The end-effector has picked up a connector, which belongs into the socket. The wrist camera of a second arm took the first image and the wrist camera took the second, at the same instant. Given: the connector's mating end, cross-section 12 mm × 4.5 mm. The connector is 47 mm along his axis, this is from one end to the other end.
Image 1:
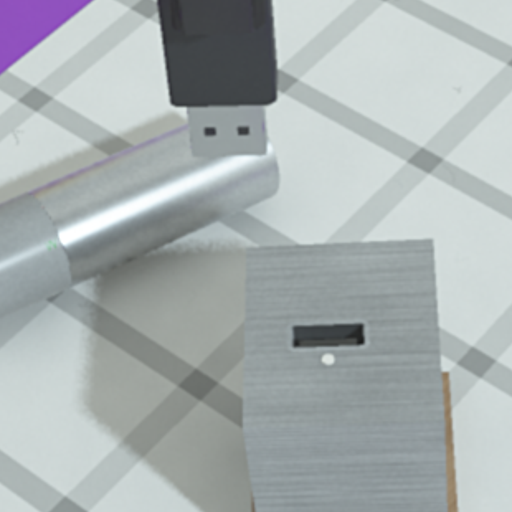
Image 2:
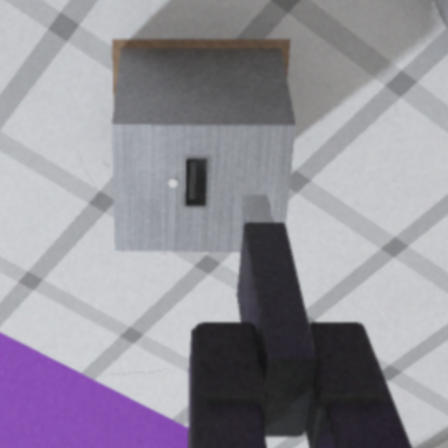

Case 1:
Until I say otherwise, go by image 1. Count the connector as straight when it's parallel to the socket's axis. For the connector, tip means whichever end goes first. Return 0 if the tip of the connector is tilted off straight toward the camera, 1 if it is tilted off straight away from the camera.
0
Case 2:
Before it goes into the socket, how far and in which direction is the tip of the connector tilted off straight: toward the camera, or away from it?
3° toward the camera
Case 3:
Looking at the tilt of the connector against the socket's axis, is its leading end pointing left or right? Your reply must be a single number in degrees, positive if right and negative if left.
-1
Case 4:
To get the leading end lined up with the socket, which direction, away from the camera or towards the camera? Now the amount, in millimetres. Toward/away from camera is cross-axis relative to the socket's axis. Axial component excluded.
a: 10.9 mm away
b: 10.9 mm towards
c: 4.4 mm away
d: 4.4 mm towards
b
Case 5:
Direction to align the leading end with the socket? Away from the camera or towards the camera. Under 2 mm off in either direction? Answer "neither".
Towards
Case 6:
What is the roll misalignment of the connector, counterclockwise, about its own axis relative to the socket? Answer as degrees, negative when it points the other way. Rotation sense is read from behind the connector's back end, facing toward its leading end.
-1
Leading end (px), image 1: [230, 147]
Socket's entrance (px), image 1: [327, 335]
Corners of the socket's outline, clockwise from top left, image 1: [291, 325], [364, 323], [364, 345], [291, 348]
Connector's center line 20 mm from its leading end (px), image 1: [220, 52]
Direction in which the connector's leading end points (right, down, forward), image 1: [0.11, 0.71, 0.70]
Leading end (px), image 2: [253, 222]
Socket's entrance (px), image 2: [196, 182]
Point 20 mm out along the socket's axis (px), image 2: [197, 231]
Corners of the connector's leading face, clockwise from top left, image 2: [243, 194], [268, 194], [262, 248], [238, 248]
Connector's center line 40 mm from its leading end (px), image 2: [280, 365]
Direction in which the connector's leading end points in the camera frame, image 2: [0.00, -0.64, 0.77]
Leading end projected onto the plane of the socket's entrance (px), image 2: [243, 128]
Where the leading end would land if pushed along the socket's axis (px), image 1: [250, 295]
